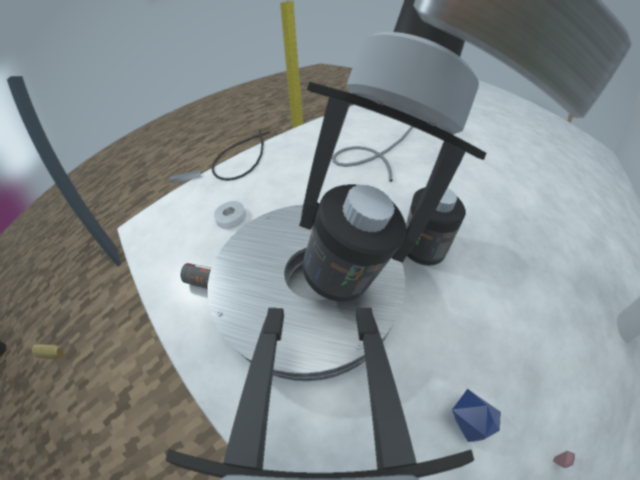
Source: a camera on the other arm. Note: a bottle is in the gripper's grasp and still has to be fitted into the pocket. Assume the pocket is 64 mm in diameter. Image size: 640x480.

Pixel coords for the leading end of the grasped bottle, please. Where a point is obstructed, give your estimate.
(337, 270)
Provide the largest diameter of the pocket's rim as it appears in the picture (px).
66 px
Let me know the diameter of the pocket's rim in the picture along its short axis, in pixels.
54 px
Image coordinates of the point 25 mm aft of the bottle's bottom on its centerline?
(345, 254)
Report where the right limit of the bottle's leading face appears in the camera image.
(367, 272)
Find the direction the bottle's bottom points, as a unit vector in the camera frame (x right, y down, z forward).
[-0.20, 0.59, 0.78]
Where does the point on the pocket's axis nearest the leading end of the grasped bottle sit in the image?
(315, 261)
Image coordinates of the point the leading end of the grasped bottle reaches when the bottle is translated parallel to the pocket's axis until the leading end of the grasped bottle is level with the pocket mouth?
(336, 279)
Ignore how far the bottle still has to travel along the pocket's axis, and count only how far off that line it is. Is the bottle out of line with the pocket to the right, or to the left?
right
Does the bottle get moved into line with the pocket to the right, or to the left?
left
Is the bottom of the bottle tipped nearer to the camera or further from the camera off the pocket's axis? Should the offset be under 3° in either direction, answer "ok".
Further
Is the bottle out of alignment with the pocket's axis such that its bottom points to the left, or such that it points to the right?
Left
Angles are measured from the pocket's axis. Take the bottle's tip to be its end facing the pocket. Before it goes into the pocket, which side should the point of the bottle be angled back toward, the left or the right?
It should be angled back toward the right.
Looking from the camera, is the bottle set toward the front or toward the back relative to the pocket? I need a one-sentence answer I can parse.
It is set toward the front.
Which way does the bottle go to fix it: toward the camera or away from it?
Away from the camera, 10.7 mm.
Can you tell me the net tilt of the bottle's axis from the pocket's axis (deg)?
14.6°
